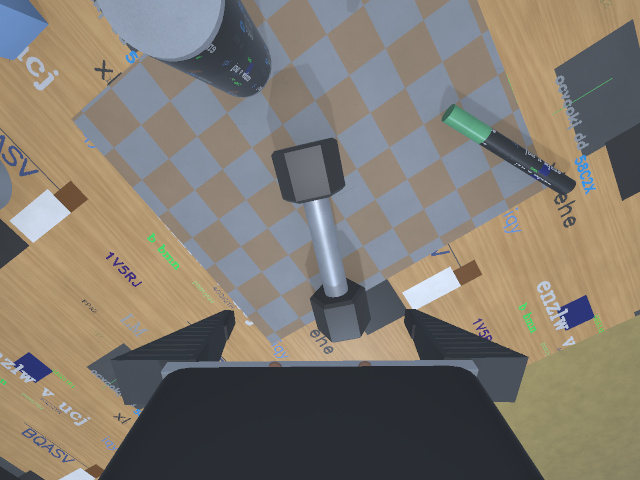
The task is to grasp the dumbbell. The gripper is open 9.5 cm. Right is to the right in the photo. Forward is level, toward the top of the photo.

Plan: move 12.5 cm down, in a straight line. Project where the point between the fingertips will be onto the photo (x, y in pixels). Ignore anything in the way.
(319, 240)

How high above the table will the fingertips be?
2.0 cm

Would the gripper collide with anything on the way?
No
